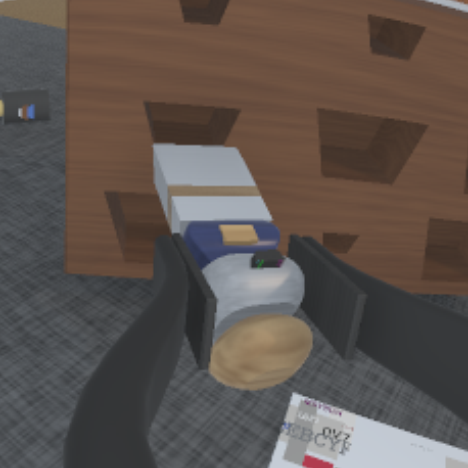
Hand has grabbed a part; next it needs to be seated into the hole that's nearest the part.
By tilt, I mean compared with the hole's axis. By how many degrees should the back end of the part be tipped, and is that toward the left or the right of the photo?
8.6°, toward the left.

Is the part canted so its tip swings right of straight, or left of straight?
Left

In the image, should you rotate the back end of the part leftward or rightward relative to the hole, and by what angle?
Leftward, 8.6°

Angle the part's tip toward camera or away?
away

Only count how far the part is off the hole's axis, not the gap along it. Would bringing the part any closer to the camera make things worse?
No

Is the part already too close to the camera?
No

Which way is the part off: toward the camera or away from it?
Away from the camera, 8.1 mm.

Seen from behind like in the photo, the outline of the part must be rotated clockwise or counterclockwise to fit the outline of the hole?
counterclockwise

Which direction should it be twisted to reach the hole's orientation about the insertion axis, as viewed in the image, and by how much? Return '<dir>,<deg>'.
counterclockwise,7.4

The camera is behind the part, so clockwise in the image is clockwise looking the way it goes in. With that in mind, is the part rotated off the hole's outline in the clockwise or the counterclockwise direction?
It's rotated off in the clockwise direction.

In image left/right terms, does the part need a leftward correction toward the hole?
No

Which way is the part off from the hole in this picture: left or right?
left

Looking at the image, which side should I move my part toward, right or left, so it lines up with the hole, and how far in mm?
Right, 2.5 mm
